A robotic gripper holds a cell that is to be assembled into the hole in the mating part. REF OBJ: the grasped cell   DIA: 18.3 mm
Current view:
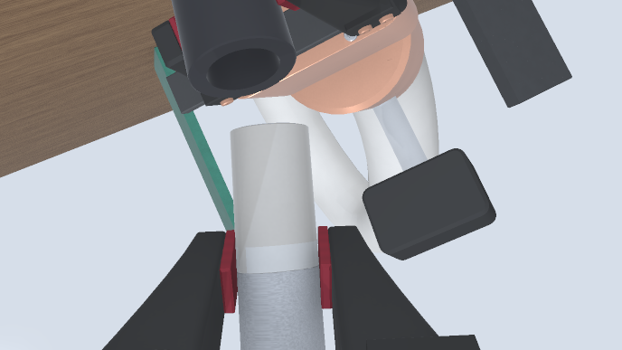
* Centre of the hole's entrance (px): (243, 70)
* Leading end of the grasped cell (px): (269, 128)
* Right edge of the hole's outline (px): (279, 60)
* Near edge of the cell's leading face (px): (265, 122)
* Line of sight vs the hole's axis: 59°
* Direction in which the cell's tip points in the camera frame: [-0.08, -0.98, 0.19]
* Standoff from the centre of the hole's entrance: 0.0204 m
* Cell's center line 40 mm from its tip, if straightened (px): (317, 302)
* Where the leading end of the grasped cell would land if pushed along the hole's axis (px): (249, 56)
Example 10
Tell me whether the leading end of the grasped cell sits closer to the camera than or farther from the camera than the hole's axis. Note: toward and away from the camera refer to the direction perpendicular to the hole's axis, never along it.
Closer
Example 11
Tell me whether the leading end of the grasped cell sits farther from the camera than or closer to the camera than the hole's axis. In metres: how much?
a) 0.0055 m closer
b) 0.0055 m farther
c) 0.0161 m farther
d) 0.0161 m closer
a
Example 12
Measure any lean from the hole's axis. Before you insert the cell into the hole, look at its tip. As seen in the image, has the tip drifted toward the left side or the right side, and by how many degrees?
The right side, 11 degrees
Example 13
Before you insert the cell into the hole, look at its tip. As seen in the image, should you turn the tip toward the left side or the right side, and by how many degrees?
The left side, 11 degrees
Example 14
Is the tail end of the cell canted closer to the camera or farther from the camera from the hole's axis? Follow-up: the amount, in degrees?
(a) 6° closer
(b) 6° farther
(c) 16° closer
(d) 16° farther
d
